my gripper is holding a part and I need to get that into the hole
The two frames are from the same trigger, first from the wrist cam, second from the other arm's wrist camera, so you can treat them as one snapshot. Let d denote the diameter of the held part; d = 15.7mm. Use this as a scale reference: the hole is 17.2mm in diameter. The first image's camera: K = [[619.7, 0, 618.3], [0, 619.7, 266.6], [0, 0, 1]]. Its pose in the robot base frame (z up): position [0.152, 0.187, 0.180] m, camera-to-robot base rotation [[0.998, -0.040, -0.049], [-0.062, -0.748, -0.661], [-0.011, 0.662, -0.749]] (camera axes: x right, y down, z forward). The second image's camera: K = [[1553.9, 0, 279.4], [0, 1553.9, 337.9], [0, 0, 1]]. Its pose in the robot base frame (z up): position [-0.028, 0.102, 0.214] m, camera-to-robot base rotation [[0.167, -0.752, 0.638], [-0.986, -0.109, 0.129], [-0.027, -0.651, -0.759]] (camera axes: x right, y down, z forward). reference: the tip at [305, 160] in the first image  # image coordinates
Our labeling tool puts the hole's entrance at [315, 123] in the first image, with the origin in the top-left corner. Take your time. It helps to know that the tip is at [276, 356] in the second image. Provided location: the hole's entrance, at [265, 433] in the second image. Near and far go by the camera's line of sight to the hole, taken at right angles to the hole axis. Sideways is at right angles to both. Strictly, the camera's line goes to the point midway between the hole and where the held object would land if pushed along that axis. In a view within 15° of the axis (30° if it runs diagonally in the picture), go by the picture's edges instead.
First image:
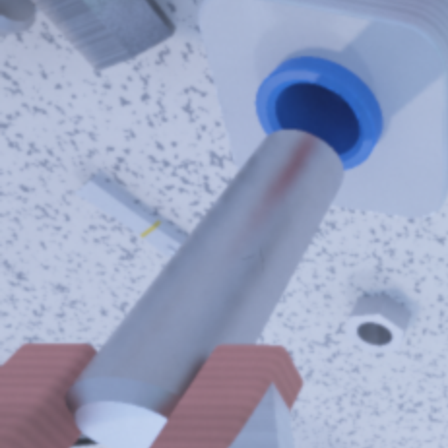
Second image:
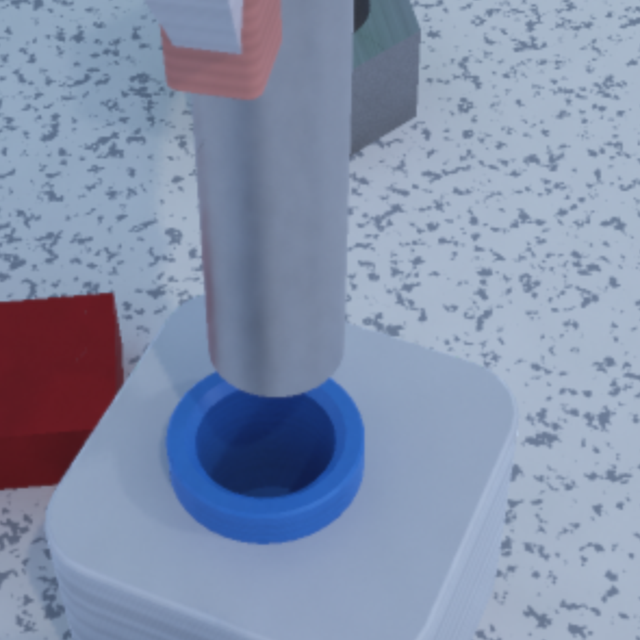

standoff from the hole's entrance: 12.3 mm
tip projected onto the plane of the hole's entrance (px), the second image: [279, 421]
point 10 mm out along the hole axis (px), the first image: [296, 148]
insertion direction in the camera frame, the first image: [0.01, -0.66, 0.75]
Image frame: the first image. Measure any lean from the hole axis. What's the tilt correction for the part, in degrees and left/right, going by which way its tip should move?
2° right
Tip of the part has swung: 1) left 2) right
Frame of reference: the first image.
1
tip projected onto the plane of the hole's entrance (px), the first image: [328, 129]
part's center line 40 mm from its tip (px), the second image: [270, 82]
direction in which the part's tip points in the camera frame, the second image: [0.01, 0.68, 0.74]
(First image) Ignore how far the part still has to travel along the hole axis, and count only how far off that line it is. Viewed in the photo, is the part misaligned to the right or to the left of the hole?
Right
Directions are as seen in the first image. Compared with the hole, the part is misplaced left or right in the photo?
Right
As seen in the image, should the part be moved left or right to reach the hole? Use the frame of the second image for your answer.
Left
